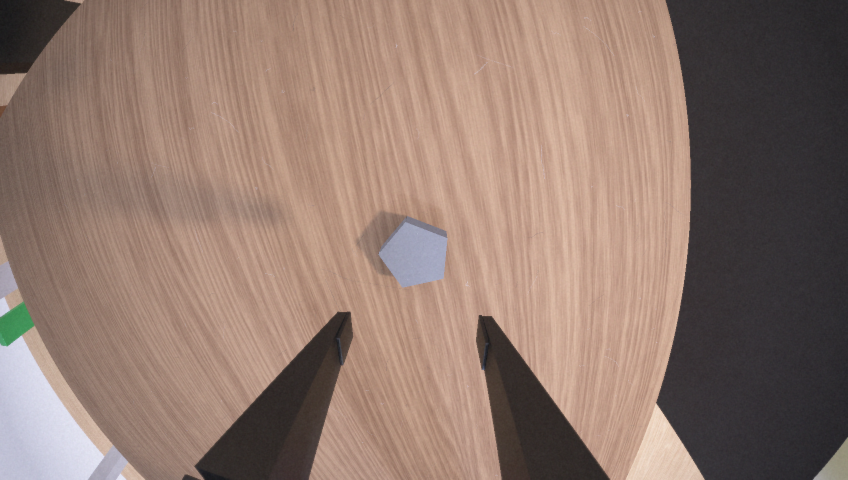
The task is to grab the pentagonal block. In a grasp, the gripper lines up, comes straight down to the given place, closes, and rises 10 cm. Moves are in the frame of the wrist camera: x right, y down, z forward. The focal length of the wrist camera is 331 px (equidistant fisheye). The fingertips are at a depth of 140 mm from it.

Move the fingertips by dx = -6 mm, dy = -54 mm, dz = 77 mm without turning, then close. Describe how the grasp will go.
It slips out as the fingers close.

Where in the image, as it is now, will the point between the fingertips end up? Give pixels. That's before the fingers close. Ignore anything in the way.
(408, 216)

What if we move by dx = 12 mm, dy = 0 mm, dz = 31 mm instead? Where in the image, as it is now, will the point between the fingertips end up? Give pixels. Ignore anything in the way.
(438, 311)

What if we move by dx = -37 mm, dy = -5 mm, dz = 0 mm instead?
(331, 314)

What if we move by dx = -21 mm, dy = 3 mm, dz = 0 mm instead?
(366, 333)

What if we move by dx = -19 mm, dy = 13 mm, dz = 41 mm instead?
(383, 329)

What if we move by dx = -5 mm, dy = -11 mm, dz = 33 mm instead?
(405, 290)

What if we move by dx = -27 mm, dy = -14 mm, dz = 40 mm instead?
(368, 282)

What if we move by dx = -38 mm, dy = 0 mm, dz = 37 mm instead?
(347, 308)
